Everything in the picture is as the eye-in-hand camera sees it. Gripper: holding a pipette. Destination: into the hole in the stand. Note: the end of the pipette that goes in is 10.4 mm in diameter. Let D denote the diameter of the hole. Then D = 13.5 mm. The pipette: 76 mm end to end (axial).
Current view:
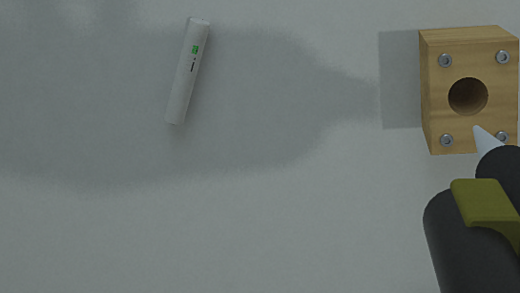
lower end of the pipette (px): (476,128)
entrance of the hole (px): (468,96)
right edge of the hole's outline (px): (488,96)
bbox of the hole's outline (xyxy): [448, 77, 488, 116]
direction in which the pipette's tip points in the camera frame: [0.00, -0.31, 0.95]
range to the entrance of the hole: 20.6 cm
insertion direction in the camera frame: [0.03, -0.29, 0.96]
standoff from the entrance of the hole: 35 mm
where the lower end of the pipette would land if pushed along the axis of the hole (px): (457,97)
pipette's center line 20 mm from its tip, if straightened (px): (490,152)
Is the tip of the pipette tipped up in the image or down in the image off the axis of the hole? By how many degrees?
1 degree up
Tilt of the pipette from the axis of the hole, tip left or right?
left
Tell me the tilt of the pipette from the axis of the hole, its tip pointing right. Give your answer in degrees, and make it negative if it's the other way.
-2
